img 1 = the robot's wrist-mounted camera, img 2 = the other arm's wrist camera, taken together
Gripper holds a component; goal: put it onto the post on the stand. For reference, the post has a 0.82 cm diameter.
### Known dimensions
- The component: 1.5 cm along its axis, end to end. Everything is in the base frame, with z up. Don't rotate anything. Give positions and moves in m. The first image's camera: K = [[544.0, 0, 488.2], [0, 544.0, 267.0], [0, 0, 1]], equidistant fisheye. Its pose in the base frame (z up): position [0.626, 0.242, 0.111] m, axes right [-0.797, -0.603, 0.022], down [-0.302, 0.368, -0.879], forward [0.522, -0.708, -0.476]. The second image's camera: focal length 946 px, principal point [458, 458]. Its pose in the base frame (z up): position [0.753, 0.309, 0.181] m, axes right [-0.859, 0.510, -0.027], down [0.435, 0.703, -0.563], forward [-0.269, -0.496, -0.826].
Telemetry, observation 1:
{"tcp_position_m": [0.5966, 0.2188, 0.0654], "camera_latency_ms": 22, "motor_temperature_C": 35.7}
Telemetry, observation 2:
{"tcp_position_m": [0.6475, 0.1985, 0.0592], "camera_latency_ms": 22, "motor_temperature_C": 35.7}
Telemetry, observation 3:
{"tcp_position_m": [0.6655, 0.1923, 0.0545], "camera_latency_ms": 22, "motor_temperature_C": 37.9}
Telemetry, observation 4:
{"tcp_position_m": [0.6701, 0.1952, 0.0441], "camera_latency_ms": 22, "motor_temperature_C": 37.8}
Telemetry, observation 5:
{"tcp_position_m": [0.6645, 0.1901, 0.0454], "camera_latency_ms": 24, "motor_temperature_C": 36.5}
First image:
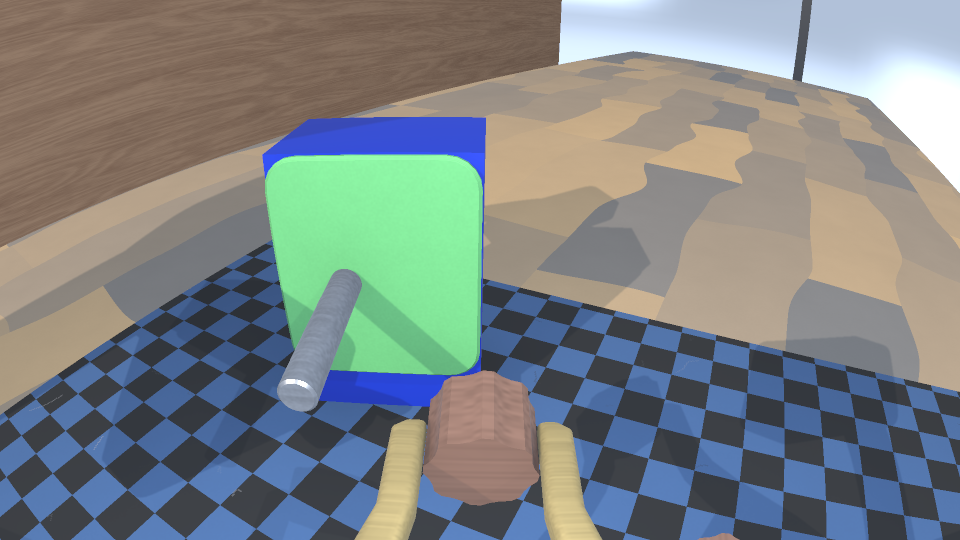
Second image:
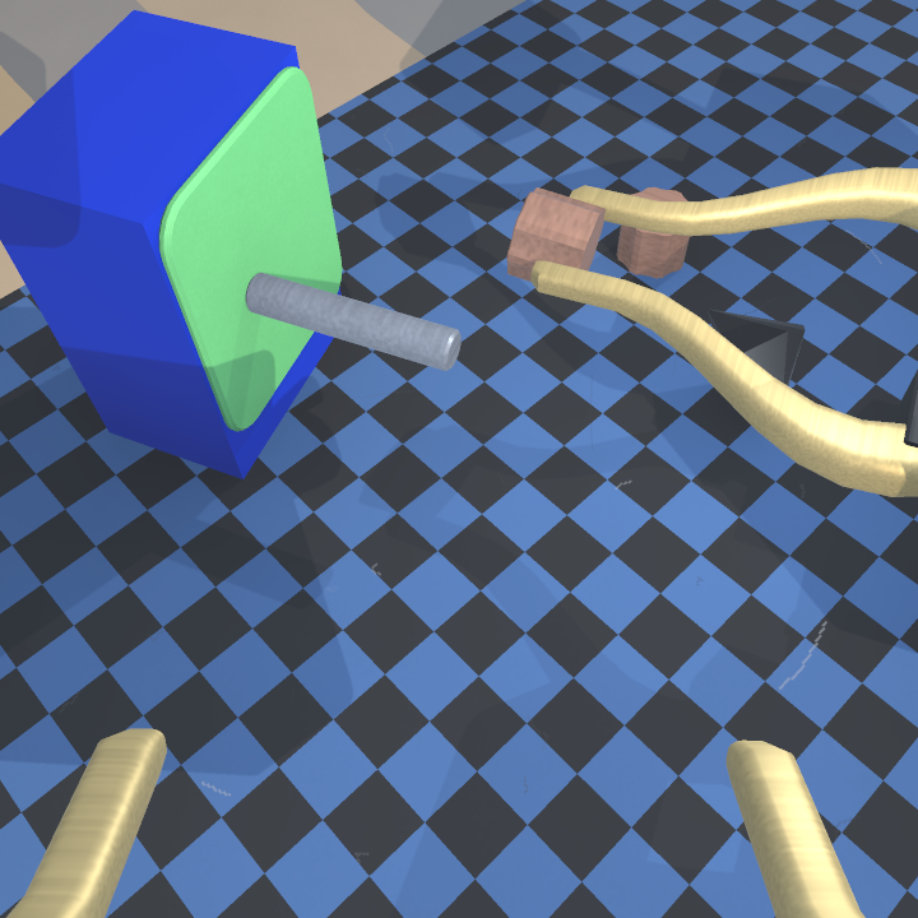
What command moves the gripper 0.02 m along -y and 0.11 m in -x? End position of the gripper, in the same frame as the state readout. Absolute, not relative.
[0.5545, 0.1701, 0.0454]
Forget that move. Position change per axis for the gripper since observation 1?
[0.0679, -0.0287, -0.0200]
